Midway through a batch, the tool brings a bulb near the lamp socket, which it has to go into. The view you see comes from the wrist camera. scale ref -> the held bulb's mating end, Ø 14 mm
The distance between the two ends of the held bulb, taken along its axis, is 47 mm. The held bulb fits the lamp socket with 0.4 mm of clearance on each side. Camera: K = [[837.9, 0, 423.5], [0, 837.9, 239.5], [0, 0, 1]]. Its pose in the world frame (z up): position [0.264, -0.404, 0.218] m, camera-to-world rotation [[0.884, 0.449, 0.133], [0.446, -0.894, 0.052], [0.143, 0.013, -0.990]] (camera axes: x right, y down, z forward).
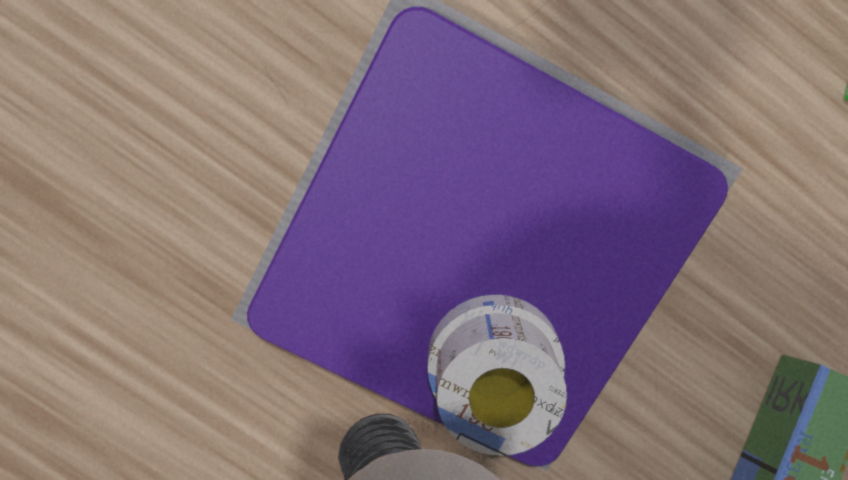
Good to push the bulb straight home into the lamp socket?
Not yet. Swing the bulb's back end 14° left, pivoting on its leading end. Shift the bulb 2.44 cm right and 1.38 cm away from the camera. Then push it straight in.

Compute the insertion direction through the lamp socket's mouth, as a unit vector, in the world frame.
[0.00, 0.30, -0.95]

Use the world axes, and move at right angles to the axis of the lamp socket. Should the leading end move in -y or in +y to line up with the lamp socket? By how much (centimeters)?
+y, 0.08 cm

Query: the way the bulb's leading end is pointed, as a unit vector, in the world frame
[-0.22, 0.18, -0.96]

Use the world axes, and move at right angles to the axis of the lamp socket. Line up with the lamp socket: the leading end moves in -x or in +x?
+x
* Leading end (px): (377, 448)
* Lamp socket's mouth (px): (501, 398)
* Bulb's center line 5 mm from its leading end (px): (383, 463)
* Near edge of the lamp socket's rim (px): (500, 367)
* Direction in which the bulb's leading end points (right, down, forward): [-0.25, -0.27, 0.93]
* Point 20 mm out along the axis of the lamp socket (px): (510, 444)
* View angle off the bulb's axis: 32°
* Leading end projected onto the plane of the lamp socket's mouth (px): (387, 346)
